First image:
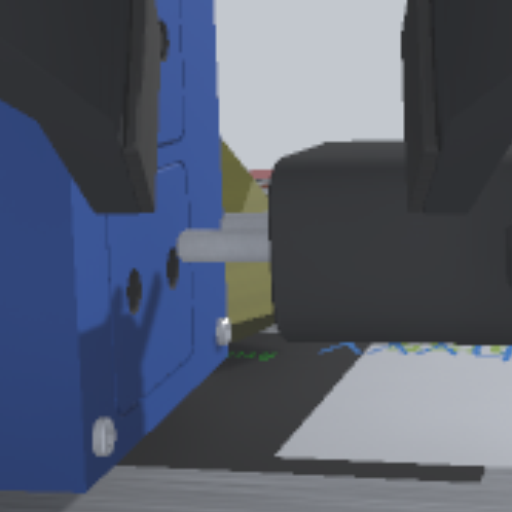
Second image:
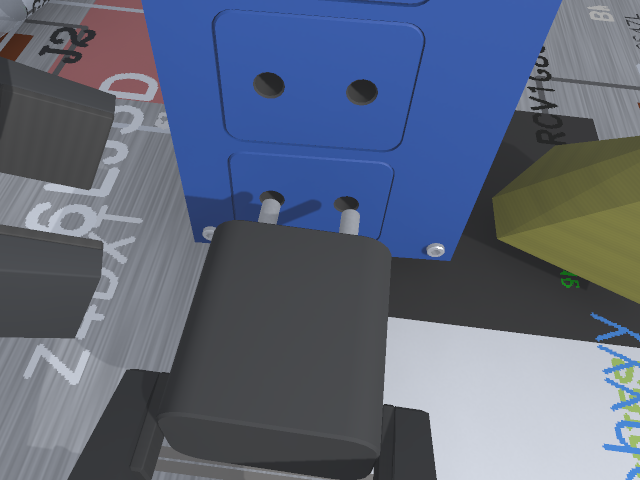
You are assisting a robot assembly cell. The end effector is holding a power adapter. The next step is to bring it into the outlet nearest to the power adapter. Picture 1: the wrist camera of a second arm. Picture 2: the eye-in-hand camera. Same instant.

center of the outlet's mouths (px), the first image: [154, 279]
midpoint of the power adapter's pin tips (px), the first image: [203, 236]
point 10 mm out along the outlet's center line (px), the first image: [220, 279]
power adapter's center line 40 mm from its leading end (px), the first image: [476, 234]
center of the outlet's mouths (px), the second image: [309, 201]
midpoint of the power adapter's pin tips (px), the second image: [311, 208]
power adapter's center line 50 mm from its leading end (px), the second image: [274, 413]
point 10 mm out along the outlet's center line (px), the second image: [306, 232]
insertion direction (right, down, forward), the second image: [0.06, -0.80, 0.60]
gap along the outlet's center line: 7.5 mm
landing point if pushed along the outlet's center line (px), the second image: [313, 185]
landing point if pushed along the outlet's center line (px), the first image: [154, 236]
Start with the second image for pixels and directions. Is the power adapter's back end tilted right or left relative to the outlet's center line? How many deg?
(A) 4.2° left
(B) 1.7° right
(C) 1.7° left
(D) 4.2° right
A
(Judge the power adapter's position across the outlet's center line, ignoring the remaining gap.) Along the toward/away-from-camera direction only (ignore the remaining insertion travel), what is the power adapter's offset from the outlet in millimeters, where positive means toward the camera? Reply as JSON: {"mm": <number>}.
{"mm": 6.3}
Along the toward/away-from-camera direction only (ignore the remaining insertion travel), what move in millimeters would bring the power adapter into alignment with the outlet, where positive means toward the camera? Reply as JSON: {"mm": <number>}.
{"mm": -6.3}
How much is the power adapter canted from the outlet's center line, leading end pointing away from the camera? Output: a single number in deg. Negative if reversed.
+0.4
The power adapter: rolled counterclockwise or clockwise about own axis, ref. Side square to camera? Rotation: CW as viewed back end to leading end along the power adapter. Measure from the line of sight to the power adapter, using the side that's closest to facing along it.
counterclockwise
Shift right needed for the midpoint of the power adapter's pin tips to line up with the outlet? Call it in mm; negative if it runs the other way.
-0.6
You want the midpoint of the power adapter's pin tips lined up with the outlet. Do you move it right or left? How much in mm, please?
left, 0.6 mm
